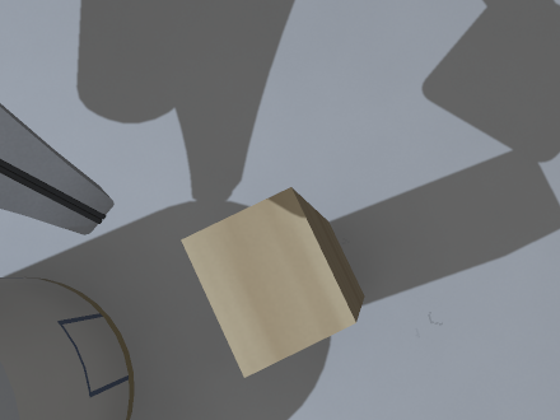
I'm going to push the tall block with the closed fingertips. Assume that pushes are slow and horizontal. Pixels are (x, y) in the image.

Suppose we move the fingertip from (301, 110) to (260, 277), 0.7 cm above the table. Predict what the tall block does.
It slides, and turns counterclockwise by about 30° (seen from above).
